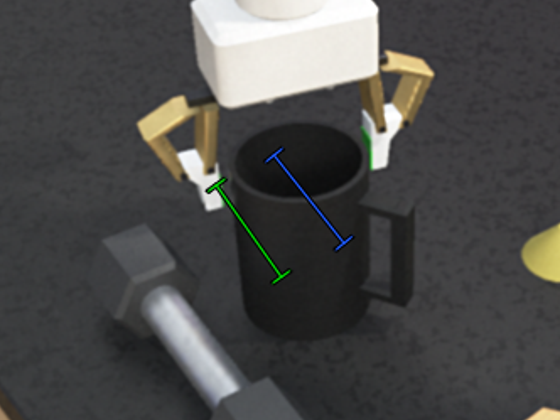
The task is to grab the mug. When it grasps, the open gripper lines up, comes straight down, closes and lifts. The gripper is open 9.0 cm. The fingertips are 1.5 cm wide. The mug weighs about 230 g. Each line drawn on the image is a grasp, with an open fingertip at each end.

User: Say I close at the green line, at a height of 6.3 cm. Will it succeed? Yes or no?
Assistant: No
